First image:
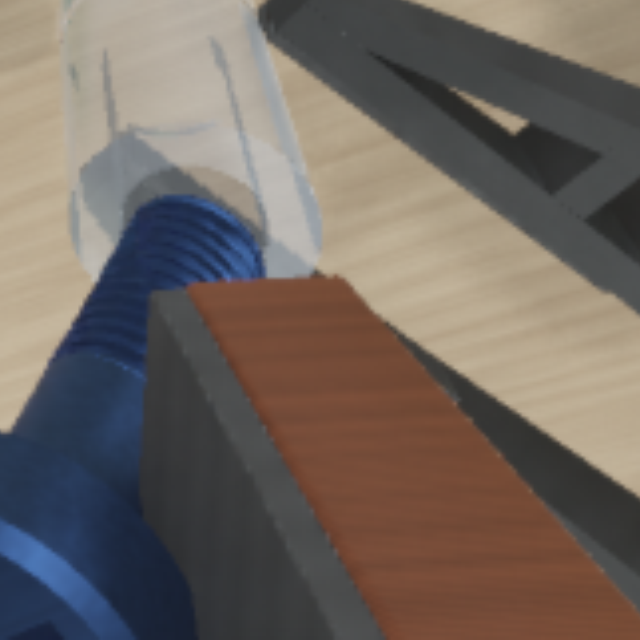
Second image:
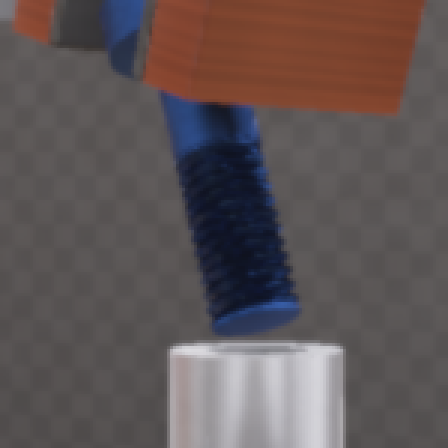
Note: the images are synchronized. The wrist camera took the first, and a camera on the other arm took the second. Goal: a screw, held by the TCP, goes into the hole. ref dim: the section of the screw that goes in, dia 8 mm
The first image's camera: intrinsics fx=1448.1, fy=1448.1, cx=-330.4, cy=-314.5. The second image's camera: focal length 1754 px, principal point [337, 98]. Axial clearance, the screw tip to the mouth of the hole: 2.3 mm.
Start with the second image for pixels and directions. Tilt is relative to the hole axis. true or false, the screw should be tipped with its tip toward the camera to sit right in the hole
false
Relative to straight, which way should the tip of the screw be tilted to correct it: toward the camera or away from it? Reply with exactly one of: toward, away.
away
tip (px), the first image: [197, 251]
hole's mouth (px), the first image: [193, 227]
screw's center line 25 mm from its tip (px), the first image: [41, 564]
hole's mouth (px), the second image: [257, 350]
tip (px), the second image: [257, 322]
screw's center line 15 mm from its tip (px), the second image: [219, 158]
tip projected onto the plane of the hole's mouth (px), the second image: [257, 350]
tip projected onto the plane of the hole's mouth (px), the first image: [193, 227]
